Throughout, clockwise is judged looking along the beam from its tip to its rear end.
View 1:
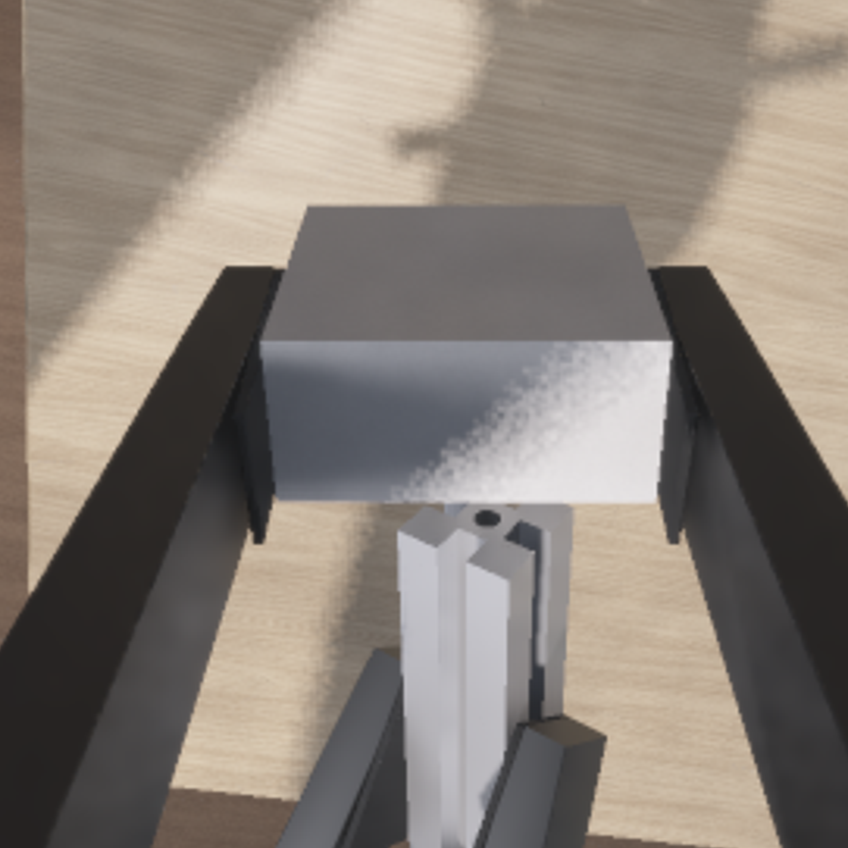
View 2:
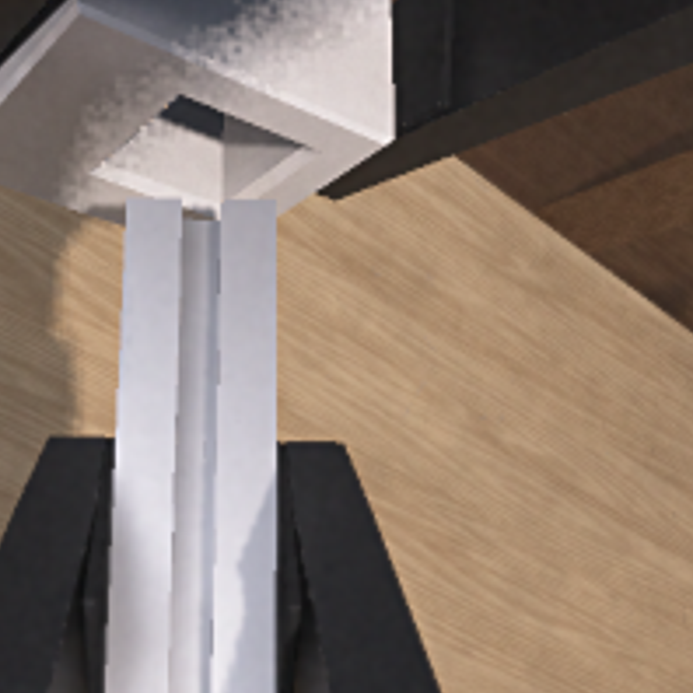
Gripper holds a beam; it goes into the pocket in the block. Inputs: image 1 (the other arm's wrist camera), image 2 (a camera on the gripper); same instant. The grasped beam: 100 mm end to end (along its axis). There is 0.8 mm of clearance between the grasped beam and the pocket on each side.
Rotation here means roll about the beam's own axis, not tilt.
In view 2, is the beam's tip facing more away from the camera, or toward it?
Away
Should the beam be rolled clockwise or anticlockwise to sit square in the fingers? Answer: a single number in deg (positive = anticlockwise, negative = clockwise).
0
